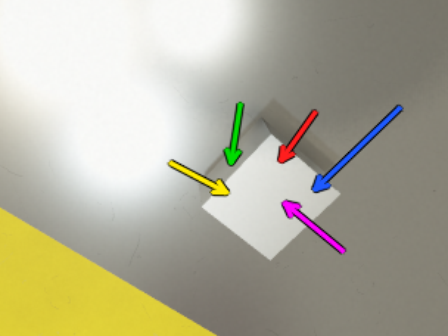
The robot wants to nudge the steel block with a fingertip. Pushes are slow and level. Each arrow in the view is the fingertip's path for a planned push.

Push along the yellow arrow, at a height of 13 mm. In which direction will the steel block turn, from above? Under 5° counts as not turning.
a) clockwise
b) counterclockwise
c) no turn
b
